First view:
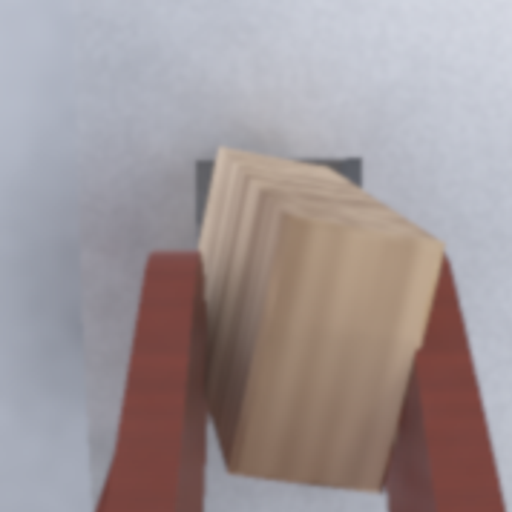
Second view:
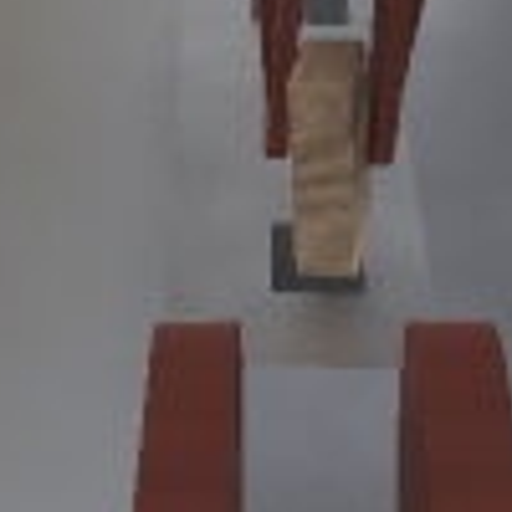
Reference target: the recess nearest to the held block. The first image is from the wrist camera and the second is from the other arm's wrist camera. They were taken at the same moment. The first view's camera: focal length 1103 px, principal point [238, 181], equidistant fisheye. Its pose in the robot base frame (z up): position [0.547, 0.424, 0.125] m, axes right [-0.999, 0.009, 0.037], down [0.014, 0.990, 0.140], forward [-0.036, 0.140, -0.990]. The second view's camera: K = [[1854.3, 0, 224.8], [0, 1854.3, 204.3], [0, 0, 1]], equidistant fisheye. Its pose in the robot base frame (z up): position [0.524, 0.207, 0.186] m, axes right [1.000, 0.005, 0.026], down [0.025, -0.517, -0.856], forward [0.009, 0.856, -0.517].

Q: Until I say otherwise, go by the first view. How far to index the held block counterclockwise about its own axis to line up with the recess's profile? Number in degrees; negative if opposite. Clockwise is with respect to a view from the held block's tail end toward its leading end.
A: 12
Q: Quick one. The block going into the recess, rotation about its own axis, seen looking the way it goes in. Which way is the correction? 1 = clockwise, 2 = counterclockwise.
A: 2
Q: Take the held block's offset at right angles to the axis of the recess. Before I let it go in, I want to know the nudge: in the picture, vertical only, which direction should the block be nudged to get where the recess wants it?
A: Down
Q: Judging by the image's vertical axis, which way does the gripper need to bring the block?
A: Down
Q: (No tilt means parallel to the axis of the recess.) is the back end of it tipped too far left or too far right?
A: right
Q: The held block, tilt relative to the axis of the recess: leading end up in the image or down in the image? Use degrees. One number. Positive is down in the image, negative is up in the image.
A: 0
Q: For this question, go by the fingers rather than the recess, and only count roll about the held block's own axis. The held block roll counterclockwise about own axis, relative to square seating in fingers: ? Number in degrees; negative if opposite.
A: -12
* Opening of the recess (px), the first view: [279, 274]
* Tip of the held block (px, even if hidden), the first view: [254, 244]
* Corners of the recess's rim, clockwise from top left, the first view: [195, 159], [362, 157], [359, 382], [199, 386]
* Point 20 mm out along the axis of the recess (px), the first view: [302, 340]
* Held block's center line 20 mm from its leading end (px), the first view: [298, 306]
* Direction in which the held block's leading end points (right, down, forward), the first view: [-0.12, -0.14, 0.98]
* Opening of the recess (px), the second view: [317, 256]
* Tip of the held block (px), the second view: [334, 250]
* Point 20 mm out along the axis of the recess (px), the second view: [324, 142]
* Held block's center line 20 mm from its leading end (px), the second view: [330, 134]
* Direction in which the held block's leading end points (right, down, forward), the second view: [0.06, 0.86, 0.51]
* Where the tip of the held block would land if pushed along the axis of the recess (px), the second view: [333, 269]
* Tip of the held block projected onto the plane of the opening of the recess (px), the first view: [252, 237]
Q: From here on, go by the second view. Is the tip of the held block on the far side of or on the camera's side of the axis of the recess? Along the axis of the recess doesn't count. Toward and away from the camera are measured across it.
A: Camera's side
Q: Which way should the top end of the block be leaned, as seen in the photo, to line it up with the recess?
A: Right
